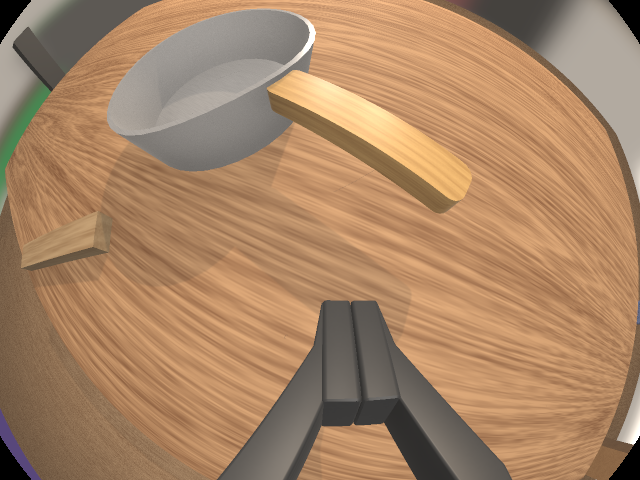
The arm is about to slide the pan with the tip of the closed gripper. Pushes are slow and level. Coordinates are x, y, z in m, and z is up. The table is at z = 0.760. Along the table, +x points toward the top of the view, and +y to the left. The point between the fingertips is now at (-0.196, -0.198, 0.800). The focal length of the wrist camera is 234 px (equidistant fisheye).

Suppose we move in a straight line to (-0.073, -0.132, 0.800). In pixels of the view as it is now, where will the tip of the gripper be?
(225, 86)

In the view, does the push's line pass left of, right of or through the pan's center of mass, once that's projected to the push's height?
Through it

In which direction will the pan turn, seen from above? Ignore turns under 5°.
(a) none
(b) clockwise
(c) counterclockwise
a
